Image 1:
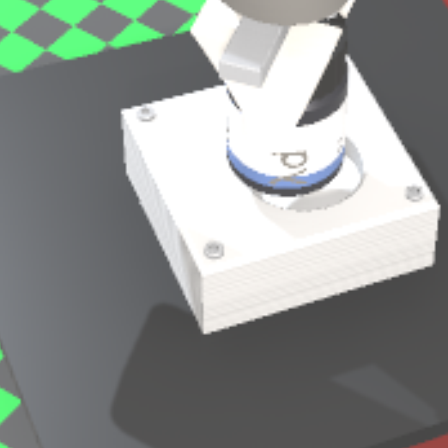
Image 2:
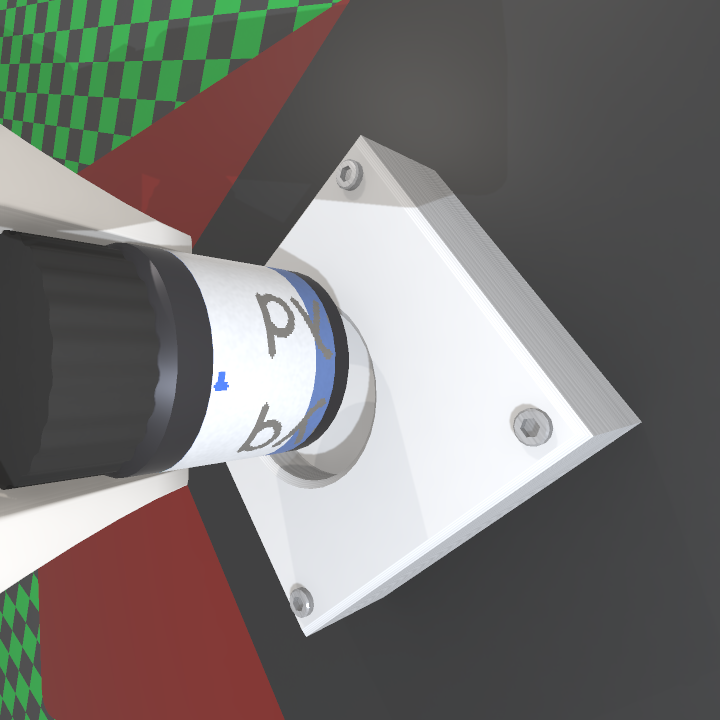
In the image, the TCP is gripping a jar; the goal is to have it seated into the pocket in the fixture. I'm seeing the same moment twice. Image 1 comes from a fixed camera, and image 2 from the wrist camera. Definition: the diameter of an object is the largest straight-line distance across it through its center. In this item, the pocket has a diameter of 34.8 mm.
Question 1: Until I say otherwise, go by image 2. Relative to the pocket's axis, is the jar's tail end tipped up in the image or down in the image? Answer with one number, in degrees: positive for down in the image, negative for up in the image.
0
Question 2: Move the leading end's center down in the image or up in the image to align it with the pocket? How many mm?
down, 5.9 mm
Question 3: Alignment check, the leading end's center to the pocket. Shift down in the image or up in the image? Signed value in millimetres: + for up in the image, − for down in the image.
-5.9
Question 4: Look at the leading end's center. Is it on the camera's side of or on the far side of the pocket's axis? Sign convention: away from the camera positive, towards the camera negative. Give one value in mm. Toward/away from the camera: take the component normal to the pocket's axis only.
-3.4
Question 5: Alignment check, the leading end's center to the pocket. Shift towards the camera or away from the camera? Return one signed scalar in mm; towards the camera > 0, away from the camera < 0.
-3.4
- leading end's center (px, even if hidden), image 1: (285, 158)
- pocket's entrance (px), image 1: (302, 161)
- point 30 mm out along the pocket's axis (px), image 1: (304, 84)
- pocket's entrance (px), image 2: (300, 392)
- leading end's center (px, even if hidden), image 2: (289, 361)
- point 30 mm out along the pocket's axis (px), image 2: (162, 399)
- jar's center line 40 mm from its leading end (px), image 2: (64, 360)
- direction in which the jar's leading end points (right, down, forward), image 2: [0.64, 0.01, 0.77]
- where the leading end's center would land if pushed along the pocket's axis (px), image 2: (312, 361)
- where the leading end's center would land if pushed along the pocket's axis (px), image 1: (285, 173)
